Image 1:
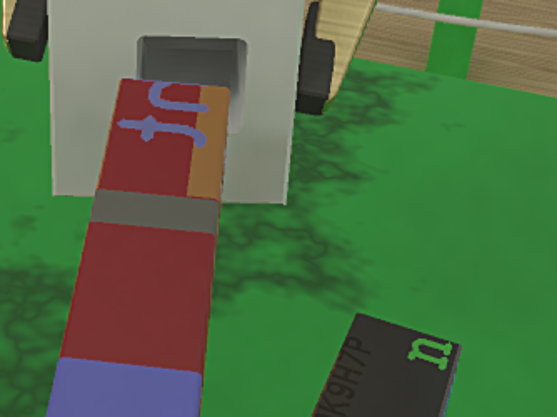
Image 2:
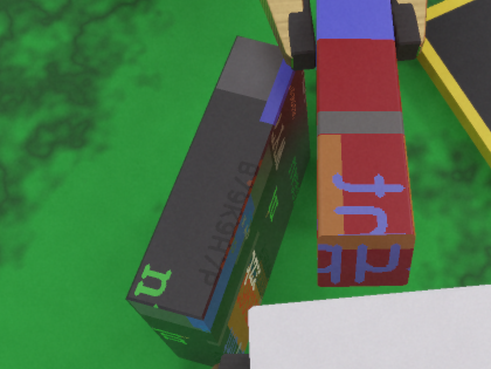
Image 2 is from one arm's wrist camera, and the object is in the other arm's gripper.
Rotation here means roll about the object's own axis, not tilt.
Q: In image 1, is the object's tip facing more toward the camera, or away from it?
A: Away
